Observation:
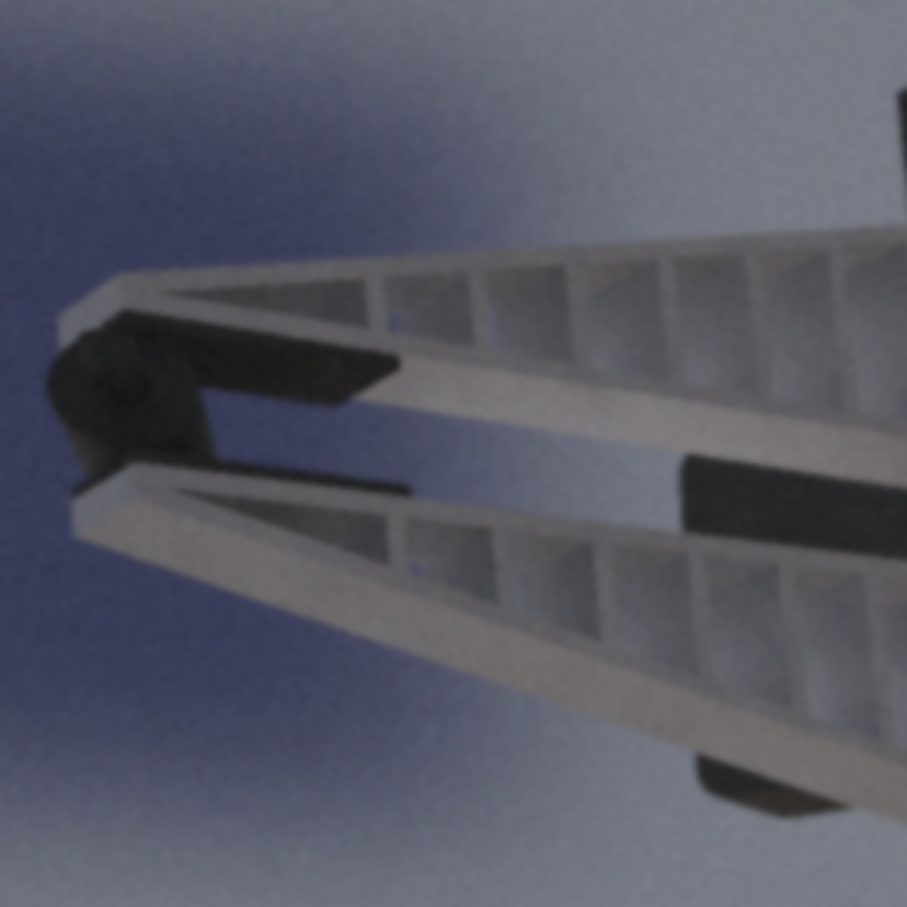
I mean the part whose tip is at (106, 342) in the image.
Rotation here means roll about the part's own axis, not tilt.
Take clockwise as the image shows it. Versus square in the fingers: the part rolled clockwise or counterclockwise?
Clockwise
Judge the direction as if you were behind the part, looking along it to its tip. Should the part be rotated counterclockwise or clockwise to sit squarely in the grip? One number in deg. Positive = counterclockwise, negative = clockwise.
-16
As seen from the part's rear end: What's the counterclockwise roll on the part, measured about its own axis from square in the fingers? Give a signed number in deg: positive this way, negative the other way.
16
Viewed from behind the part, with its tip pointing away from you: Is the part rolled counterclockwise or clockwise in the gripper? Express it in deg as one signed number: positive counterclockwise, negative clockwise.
16
